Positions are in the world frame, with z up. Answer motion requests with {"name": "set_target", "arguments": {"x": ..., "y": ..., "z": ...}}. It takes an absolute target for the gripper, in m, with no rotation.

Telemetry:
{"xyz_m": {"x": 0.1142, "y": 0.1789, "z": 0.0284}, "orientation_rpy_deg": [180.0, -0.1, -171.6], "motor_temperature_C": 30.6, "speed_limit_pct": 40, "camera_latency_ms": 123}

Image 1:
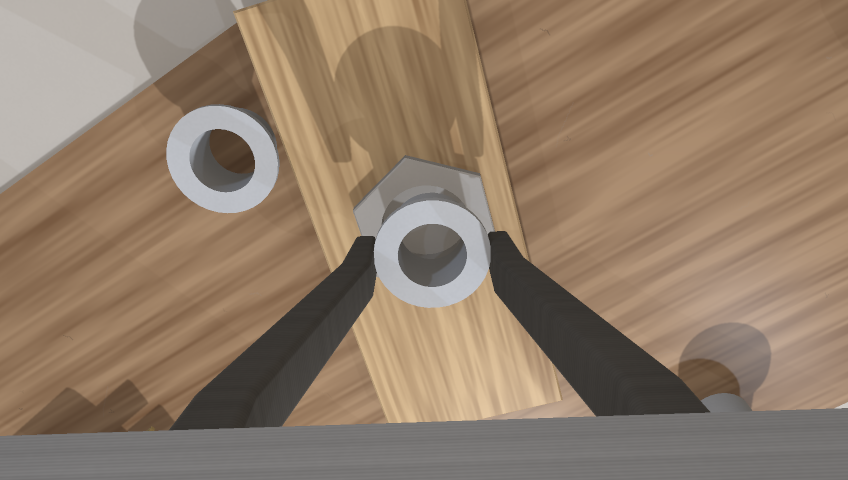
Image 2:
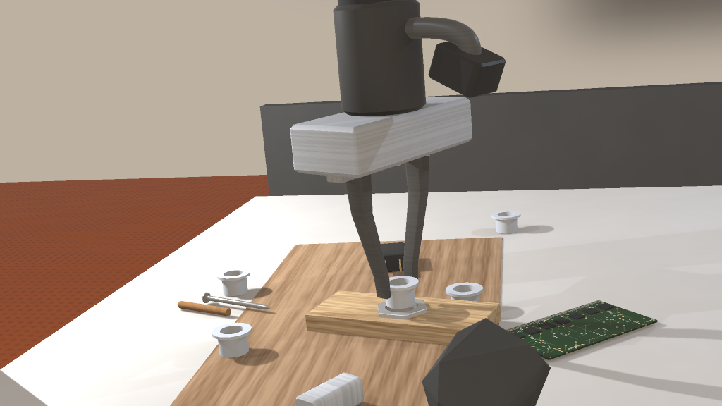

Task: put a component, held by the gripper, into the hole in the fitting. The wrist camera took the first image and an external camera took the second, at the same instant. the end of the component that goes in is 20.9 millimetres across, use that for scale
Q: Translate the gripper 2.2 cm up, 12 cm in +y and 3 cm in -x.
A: {"name": "set_target", "arguments": {"x": 0.0842, "y": 0.2989, "z": 0.0504}}
